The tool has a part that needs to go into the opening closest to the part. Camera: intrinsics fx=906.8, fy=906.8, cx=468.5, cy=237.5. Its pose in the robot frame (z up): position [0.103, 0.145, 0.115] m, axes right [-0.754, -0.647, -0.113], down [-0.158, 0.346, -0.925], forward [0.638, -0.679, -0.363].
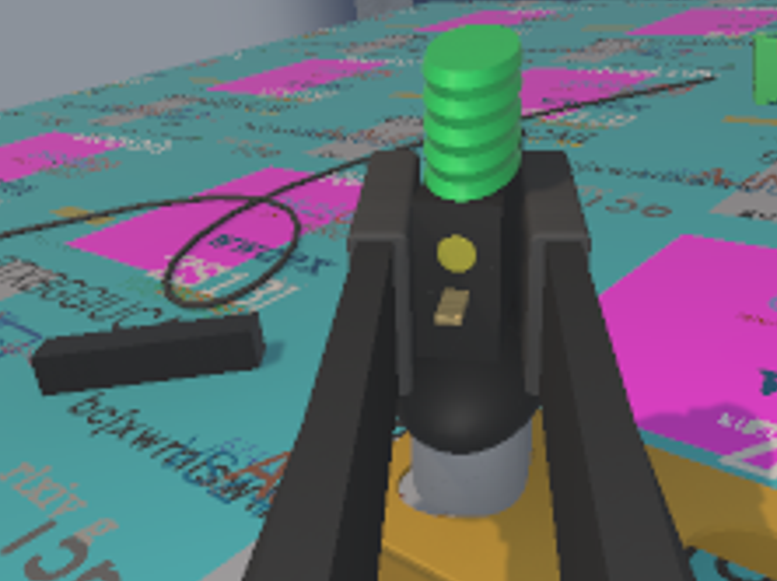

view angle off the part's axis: 50°
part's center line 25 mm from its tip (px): (473, 350)
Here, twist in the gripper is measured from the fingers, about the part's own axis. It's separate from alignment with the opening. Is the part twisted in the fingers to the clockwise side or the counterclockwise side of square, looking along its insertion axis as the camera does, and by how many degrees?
the clockwise side, 8 degrees
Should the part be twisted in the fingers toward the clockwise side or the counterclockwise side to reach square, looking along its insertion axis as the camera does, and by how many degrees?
the counterclockwise side, 8 degrees
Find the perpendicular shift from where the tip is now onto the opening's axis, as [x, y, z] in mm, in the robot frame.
[2.3, -0.6, 0.0]
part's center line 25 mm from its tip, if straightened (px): (456, 345)
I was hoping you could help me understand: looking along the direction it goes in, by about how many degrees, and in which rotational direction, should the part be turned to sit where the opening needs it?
32° clockwise
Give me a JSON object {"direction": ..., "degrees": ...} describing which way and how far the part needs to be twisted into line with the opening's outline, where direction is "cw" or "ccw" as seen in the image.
{"direction": "cw", "degrees": 32}
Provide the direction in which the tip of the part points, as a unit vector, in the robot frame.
[0.13, 0.02, -0.99]
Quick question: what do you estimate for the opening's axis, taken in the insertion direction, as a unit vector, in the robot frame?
[0.00, 0.00, -1.00]
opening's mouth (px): (466, 468)
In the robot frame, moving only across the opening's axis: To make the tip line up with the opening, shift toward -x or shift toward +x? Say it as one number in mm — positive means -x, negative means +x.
-2.3
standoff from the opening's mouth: 1.7 mm
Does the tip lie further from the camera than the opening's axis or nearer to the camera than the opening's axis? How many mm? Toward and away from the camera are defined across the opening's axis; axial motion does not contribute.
nearer, 2.0 mm
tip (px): (473, 466)
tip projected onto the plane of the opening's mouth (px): (474, 474)
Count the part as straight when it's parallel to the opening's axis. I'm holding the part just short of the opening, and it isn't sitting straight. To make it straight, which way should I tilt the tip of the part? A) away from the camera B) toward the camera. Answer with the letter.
B
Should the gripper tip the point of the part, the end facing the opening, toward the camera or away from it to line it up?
Toward the camera
